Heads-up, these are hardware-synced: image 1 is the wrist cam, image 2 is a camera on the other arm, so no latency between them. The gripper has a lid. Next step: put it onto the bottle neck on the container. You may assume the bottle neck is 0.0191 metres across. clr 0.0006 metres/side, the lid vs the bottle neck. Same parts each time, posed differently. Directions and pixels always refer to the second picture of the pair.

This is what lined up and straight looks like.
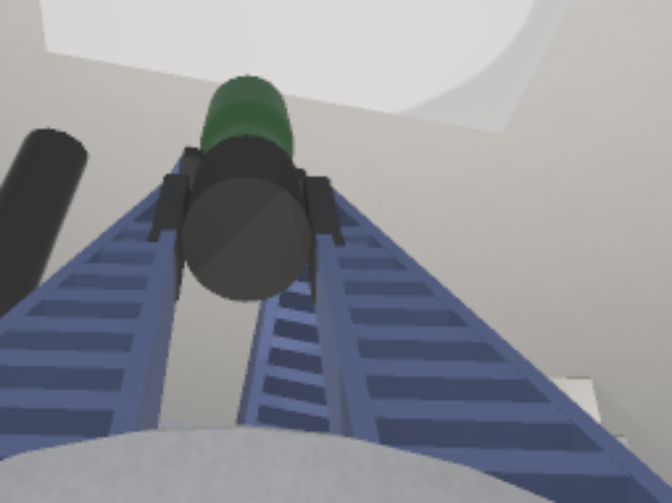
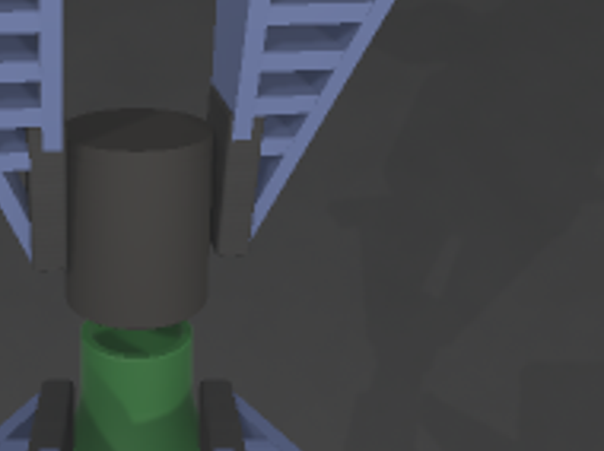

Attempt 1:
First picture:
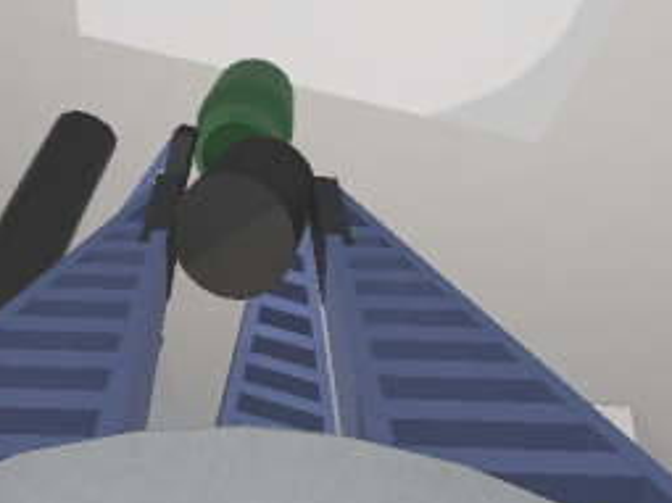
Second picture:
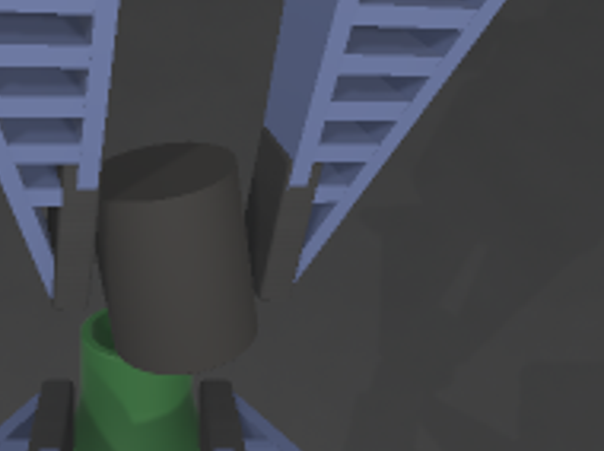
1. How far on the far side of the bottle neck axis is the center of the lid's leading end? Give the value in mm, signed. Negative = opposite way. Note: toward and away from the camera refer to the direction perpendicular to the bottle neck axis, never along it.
-4
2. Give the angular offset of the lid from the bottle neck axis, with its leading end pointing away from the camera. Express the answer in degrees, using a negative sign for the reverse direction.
1.5
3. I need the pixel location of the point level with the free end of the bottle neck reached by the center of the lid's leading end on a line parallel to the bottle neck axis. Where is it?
(185, 343)

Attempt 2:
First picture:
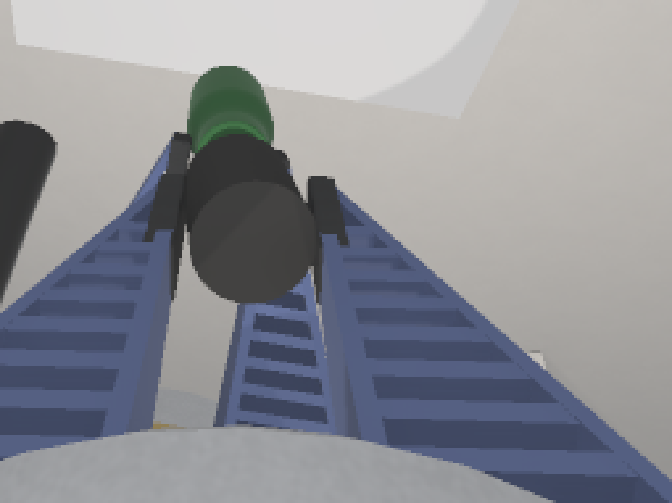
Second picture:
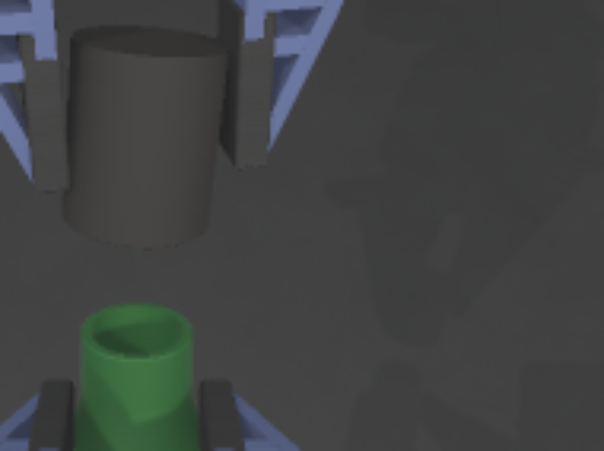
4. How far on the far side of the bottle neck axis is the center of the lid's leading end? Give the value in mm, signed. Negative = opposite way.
0
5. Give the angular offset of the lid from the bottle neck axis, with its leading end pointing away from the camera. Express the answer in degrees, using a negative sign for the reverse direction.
0.2
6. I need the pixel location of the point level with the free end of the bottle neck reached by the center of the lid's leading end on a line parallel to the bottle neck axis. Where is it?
(135, 328)

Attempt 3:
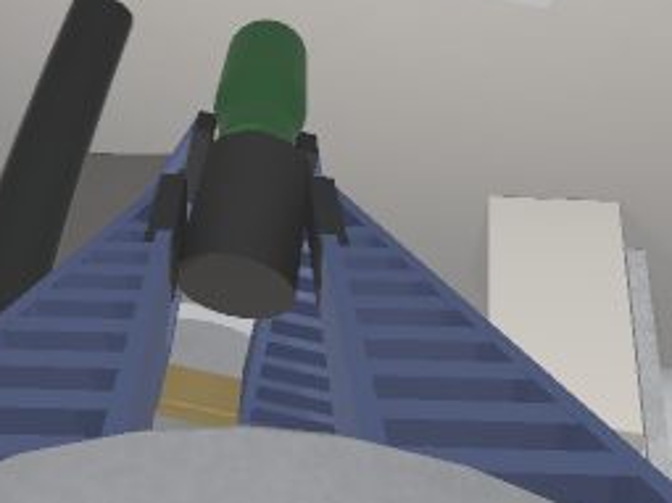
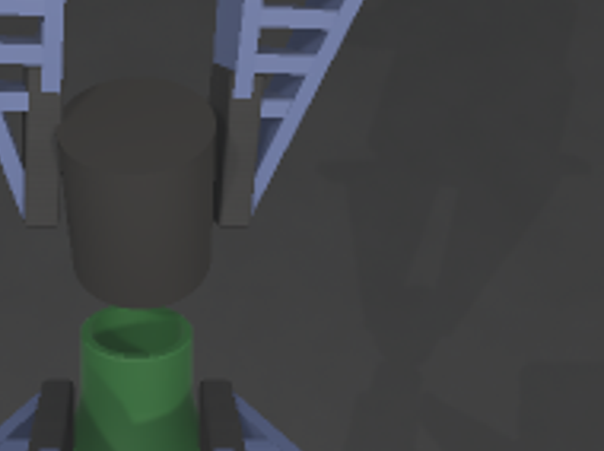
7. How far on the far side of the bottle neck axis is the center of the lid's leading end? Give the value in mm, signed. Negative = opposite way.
5
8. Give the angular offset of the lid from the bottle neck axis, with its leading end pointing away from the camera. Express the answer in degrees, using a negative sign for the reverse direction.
21.2
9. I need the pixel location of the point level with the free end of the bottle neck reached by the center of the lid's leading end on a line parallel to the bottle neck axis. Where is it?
(141, 313)

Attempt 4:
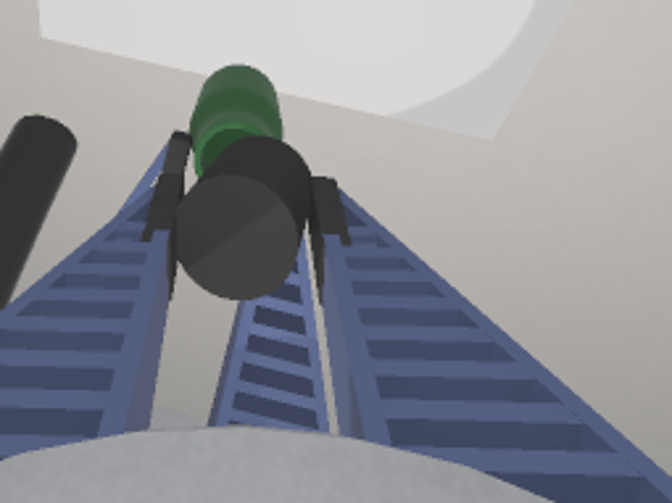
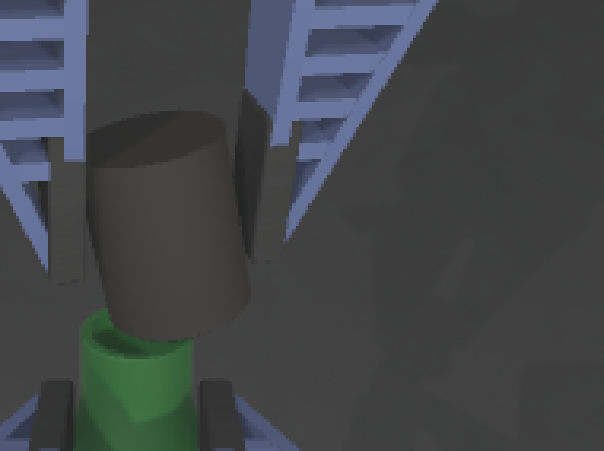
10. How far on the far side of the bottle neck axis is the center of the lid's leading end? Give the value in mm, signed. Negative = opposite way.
-2
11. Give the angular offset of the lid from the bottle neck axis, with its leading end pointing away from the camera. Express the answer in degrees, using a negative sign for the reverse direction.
2.4
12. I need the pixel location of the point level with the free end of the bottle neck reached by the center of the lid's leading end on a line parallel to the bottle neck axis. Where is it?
(178, 335)
